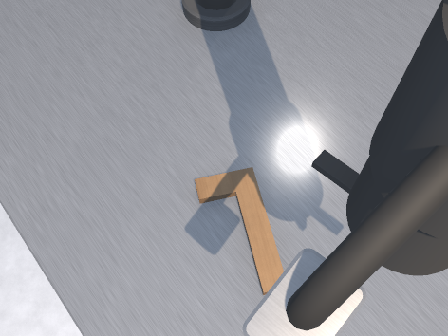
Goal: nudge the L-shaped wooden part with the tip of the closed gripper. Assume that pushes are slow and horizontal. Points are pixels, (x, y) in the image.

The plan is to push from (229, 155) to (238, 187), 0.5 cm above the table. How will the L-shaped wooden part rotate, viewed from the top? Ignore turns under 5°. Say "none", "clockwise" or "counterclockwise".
none
